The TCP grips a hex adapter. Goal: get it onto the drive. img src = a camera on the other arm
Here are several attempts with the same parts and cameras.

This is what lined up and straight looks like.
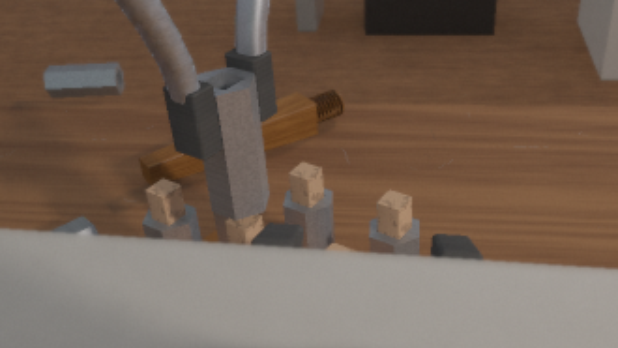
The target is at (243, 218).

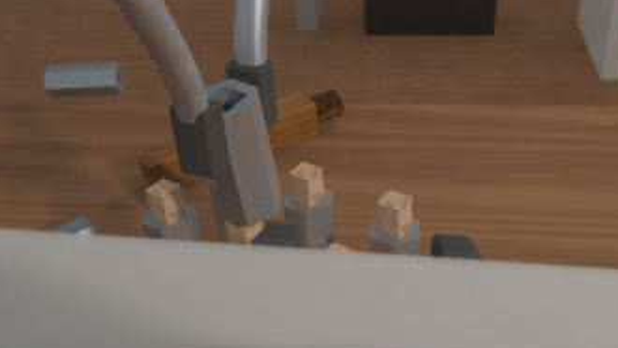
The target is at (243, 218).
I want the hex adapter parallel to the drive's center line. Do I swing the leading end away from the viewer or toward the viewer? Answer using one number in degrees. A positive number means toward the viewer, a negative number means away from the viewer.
9

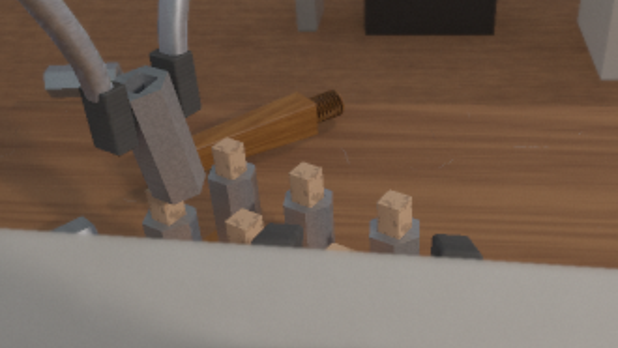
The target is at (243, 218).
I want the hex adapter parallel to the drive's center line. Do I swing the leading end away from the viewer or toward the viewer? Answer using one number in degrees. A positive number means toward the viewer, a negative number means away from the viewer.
7

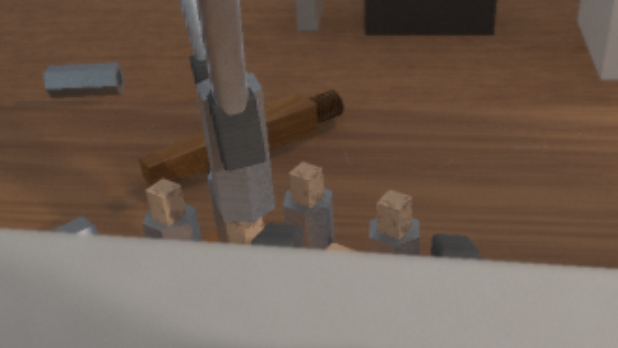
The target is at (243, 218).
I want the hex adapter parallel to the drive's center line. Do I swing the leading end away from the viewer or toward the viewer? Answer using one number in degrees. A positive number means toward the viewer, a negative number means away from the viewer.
3

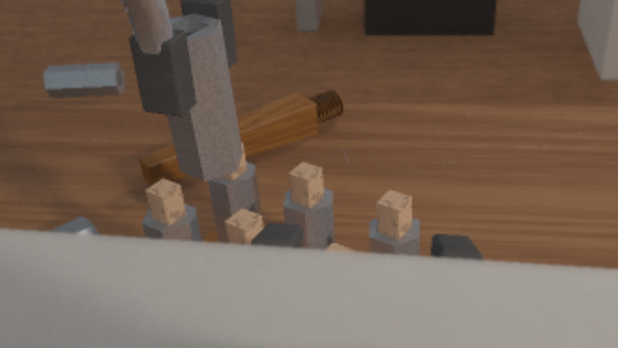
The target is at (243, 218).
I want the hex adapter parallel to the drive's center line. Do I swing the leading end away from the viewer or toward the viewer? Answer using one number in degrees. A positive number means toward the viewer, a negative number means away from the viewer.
2

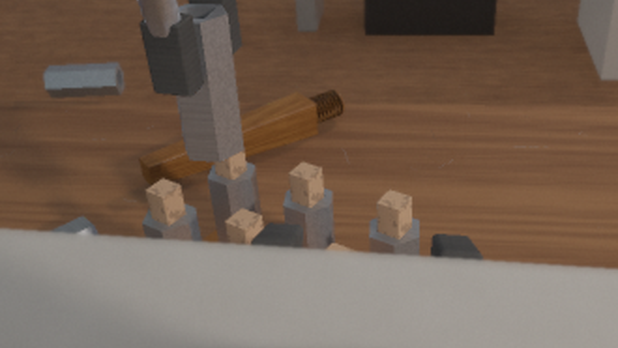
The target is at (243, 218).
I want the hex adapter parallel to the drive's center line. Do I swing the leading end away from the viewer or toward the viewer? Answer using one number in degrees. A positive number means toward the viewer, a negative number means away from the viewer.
-2

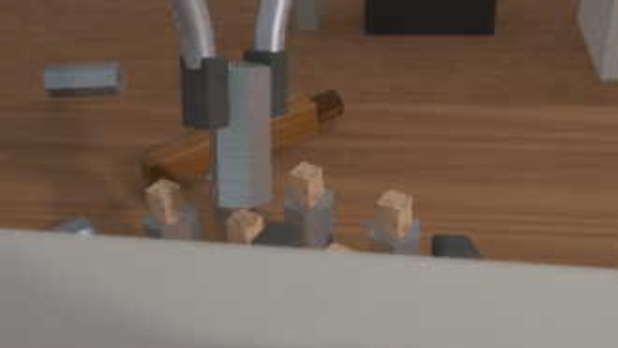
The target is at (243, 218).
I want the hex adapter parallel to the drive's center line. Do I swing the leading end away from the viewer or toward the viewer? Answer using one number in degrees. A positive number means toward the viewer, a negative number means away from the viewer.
-17

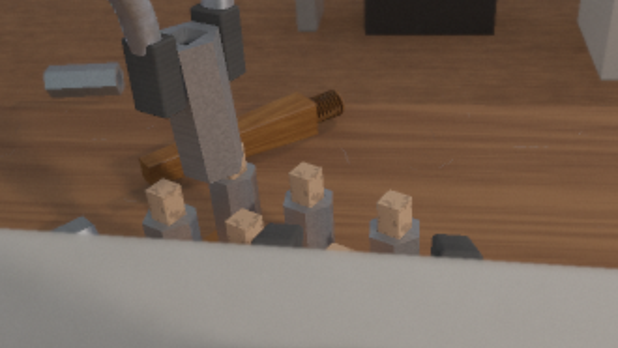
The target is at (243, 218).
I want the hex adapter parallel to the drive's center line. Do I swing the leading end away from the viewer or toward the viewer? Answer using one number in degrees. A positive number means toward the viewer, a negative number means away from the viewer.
2
